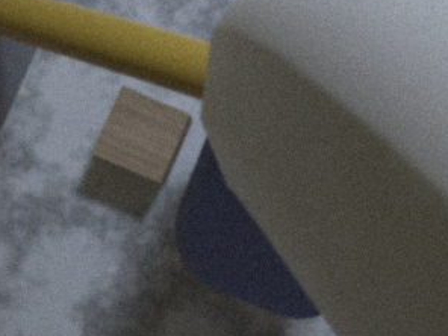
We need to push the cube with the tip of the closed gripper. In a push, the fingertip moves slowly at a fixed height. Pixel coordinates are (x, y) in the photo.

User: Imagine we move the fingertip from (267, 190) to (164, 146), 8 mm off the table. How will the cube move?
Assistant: It slides along with almost no turn.
